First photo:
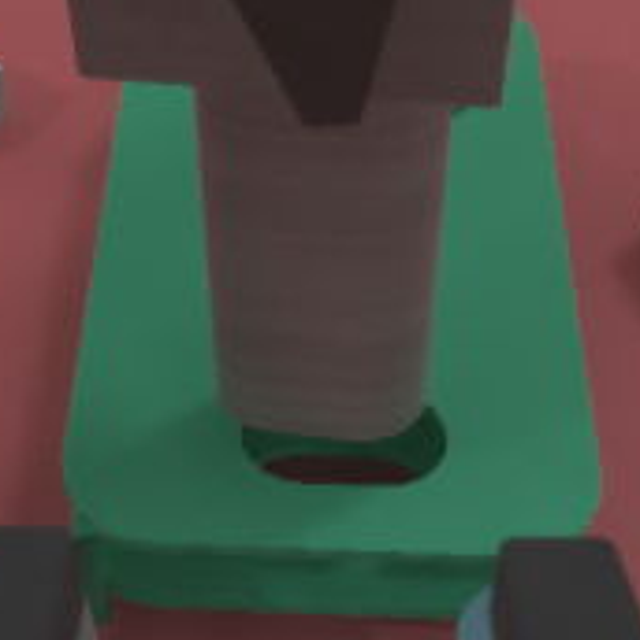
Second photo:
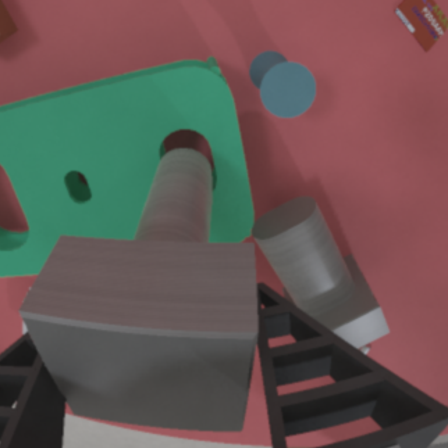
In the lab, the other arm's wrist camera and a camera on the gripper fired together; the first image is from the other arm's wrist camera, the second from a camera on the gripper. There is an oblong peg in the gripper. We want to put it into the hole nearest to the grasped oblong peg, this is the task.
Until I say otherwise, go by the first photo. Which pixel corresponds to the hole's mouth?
(343, 434)
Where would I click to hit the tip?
(320, 389)
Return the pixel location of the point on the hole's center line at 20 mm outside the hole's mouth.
(351, 357)
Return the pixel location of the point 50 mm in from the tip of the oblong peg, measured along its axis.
(321, 135)
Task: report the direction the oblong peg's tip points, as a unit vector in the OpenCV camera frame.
[0.04, 0.65, 0.76]
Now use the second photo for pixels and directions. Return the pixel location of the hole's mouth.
(188, 166)
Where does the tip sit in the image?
(185, 185)
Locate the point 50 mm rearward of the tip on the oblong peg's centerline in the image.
(170, 260)
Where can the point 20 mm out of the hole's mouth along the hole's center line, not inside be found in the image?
(188, 186)
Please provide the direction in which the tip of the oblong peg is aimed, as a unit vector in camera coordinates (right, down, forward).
[0.12, -0.41, 0.91]
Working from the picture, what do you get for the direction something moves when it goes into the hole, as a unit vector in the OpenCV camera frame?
[0.03, -0.34, 0.94]
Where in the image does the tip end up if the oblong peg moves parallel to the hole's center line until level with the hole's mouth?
(185, 176)
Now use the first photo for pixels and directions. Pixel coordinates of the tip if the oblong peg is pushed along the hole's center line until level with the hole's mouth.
(317, 423)
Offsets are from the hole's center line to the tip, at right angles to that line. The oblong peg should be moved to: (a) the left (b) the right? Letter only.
b
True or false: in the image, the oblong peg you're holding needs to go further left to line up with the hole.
False
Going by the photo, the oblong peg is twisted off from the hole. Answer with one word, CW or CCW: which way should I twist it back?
CCW
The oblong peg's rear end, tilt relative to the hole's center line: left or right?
left
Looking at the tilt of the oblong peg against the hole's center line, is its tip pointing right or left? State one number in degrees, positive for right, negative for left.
3
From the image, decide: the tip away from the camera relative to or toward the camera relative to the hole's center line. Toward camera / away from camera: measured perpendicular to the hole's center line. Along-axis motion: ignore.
away
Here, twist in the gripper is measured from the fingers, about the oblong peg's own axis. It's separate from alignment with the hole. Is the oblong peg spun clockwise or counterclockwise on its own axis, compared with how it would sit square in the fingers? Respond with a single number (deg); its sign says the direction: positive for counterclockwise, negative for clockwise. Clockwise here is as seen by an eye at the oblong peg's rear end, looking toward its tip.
-10
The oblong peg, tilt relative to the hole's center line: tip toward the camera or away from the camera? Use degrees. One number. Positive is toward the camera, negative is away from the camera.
6
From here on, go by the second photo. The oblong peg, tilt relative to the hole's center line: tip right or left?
right
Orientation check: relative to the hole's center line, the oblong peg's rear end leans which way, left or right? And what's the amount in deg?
left, 5 degrees
